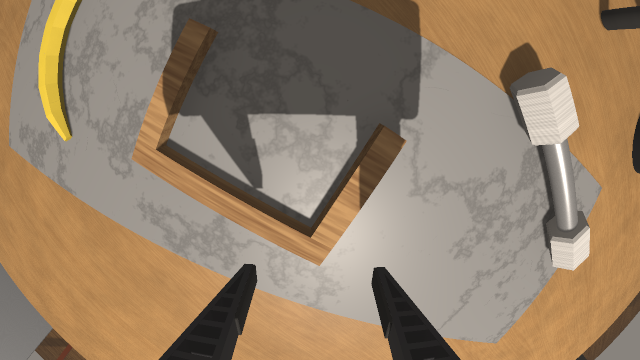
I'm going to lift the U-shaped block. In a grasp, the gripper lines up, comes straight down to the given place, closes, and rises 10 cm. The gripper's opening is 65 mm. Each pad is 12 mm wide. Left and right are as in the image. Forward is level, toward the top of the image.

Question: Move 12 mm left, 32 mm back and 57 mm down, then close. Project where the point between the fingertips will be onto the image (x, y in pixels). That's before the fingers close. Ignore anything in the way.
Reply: (300, 263)

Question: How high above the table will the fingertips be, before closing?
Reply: 6 mm

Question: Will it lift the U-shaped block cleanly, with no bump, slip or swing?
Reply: No

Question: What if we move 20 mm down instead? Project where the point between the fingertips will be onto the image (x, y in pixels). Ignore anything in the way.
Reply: (314, 255)

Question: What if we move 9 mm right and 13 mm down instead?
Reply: (330, 261)

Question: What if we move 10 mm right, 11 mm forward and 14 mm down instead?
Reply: (332, 246)

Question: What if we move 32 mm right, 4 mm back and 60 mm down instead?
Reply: (358, 230)
